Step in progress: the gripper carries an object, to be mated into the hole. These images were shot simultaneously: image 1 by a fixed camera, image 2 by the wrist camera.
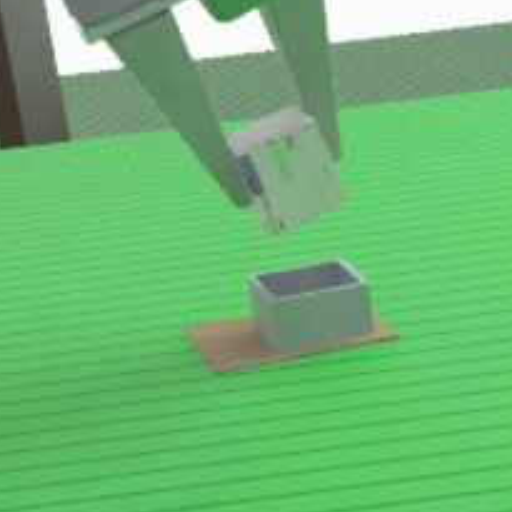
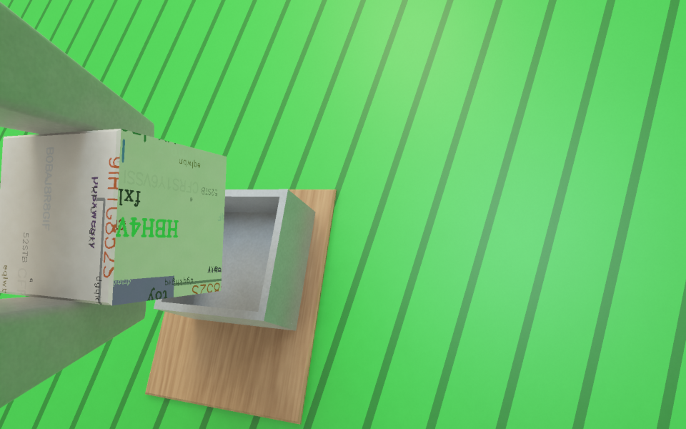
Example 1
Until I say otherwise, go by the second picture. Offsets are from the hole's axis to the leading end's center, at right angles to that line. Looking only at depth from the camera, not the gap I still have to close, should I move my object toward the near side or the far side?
Toward the far side.
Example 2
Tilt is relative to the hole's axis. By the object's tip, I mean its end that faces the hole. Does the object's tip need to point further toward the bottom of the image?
Yes
